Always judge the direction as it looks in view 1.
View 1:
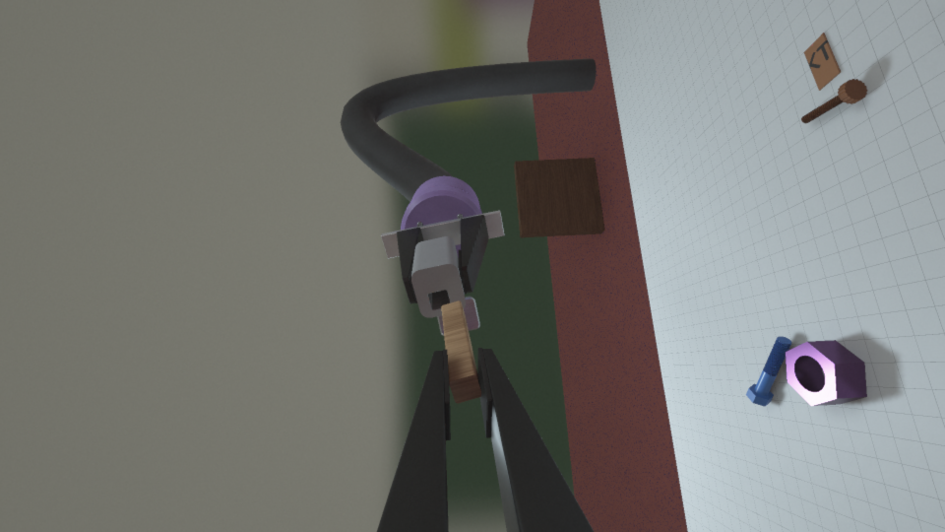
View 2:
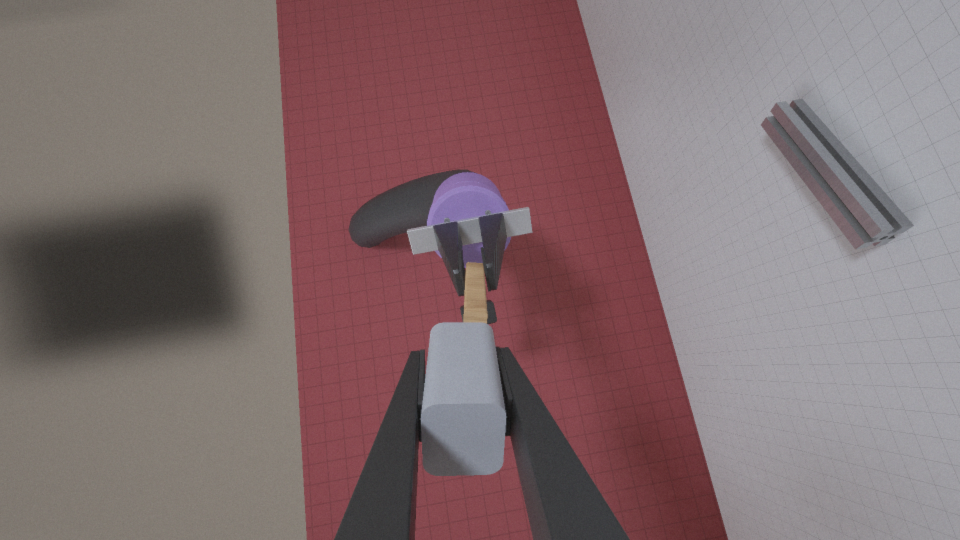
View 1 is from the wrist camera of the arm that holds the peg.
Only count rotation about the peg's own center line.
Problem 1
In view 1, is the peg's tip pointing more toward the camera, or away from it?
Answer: Away
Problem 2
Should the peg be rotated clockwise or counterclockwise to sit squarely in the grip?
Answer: Clockwise
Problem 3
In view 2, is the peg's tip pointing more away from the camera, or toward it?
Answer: Toward
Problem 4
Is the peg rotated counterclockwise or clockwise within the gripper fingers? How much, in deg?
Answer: 15 degrees counterclockwise
